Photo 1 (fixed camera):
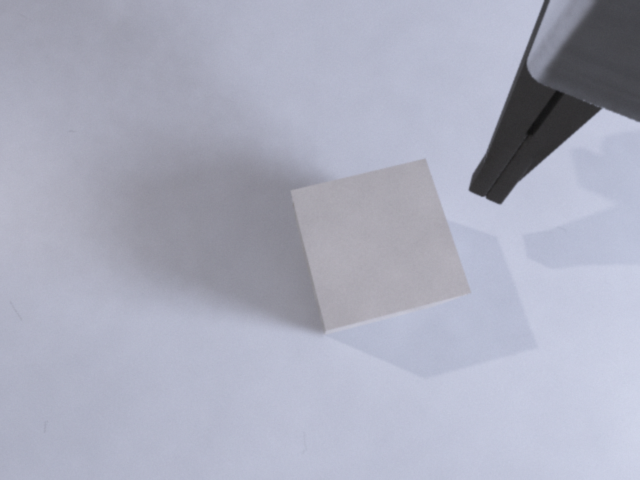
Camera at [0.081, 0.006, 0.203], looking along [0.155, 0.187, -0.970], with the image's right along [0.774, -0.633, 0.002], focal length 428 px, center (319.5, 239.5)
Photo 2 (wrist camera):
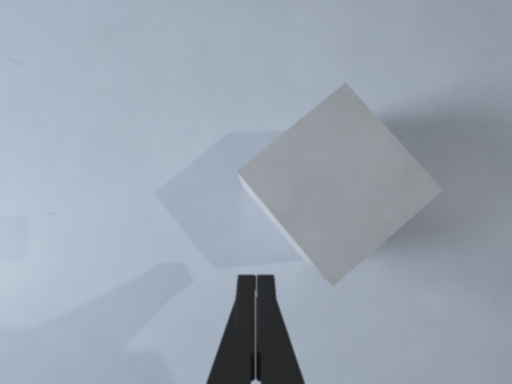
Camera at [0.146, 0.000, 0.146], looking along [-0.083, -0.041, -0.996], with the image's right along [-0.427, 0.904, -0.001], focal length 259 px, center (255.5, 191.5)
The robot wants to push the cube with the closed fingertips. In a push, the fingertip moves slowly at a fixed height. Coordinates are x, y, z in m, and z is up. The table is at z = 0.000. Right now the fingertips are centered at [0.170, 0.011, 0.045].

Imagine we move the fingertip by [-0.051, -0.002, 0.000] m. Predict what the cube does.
It slides, and turns clockwise by about 30° (seen from above).

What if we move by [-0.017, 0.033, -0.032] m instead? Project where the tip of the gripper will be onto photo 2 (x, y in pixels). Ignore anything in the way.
[330, 266]

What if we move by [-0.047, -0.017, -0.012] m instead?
[266, 161]
